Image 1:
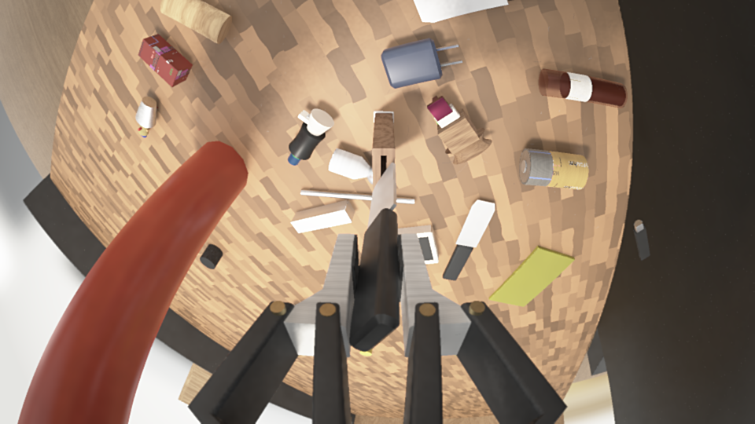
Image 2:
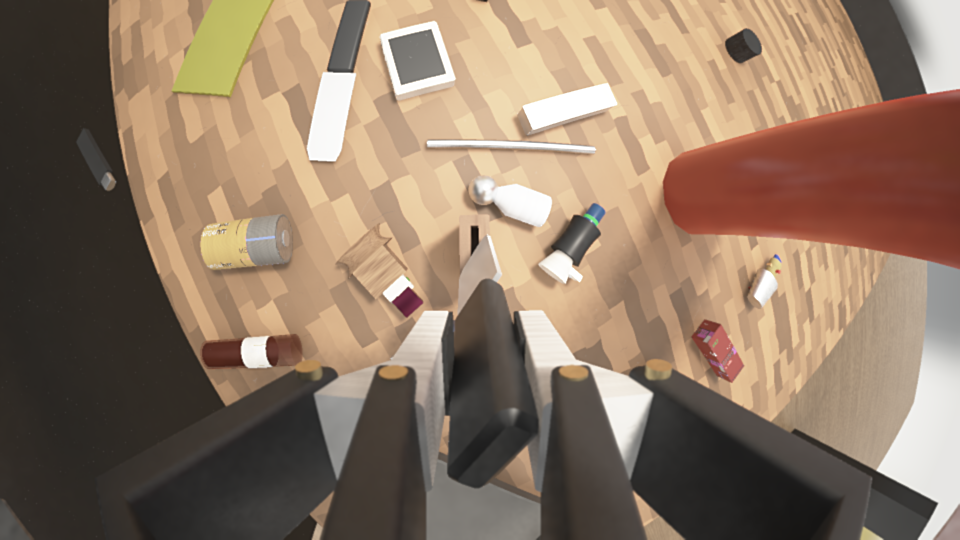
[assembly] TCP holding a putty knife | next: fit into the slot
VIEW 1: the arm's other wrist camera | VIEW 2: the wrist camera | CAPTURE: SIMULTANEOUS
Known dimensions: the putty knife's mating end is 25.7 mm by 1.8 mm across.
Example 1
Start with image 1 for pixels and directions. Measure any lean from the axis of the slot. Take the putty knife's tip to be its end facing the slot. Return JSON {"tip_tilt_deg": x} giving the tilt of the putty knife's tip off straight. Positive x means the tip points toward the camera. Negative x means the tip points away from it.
{"tip_tilt_deg": -12}
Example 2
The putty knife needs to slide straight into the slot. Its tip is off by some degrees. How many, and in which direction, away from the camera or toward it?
12 degrees, away from the camera.
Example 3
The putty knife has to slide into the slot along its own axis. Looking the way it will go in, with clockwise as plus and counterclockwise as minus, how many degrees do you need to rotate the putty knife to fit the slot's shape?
-33°
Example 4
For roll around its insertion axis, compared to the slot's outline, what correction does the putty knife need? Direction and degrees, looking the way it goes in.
Counterclockwise 33°
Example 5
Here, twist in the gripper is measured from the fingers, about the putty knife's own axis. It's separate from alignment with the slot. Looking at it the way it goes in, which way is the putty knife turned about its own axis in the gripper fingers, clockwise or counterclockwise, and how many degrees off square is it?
32° clockwise
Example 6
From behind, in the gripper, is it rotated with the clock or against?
with
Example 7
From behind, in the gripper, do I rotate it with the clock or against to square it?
against
